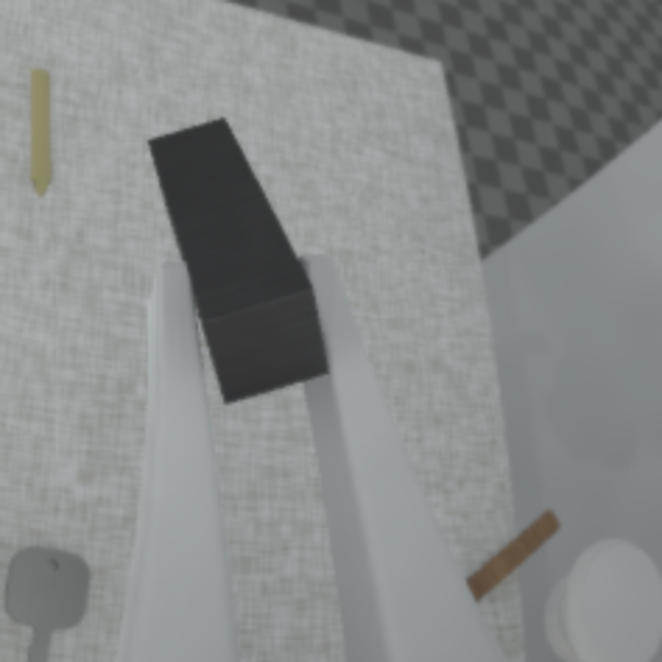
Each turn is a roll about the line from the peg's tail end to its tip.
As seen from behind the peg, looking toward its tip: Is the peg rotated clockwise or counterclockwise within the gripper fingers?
counterclockwise
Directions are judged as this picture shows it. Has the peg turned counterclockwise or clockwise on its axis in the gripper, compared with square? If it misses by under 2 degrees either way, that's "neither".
counterclockwise
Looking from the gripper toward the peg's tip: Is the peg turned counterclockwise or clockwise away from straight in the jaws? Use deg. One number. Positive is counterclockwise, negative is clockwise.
17
